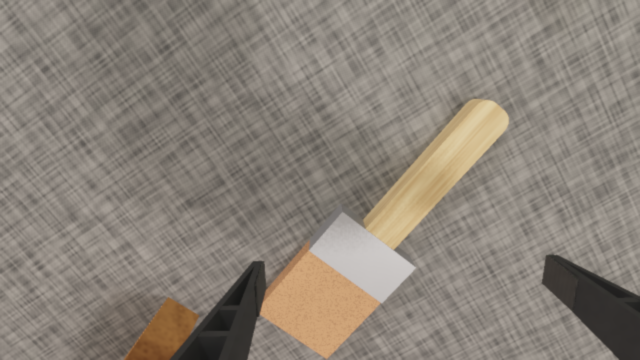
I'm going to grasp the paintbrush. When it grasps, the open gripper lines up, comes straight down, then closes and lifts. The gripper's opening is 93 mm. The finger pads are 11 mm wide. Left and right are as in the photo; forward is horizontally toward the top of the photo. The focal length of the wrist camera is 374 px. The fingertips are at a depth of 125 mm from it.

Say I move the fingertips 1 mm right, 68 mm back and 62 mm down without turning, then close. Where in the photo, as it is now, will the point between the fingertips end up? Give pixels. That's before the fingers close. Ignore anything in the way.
[373, 326]

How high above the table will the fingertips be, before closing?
7 mm

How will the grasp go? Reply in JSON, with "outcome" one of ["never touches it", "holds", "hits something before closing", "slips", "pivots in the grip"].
{"outcome": "hits something before closing"}
